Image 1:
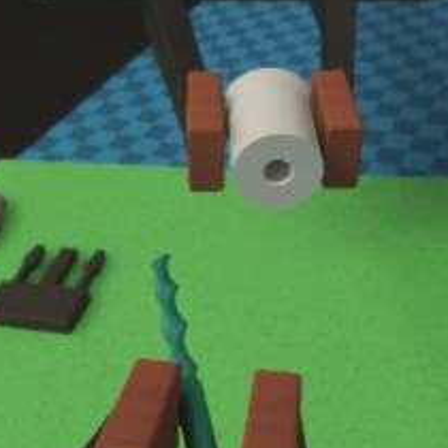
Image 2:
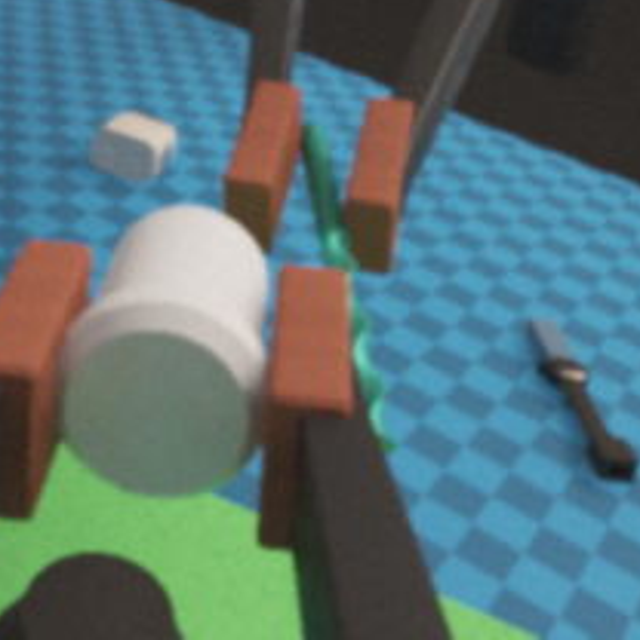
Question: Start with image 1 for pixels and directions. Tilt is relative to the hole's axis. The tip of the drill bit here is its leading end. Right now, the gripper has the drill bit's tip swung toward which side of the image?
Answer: Left
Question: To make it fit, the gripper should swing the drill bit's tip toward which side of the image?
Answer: Right
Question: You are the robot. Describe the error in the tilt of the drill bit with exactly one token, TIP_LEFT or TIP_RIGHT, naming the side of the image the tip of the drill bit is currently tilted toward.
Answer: TIP_LEFT
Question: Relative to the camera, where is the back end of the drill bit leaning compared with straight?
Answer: Toward the camera
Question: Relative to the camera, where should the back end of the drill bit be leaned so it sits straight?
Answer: Away from the camera
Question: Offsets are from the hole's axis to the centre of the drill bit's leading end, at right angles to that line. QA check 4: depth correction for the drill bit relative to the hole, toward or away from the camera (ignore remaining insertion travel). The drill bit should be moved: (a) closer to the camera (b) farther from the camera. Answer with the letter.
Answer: a
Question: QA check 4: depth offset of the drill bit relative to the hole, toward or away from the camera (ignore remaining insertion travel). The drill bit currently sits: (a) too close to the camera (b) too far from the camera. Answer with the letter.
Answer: b
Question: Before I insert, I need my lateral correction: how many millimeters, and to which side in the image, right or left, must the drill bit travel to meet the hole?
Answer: 23.2 mm, right
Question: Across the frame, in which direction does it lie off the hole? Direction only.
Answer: left
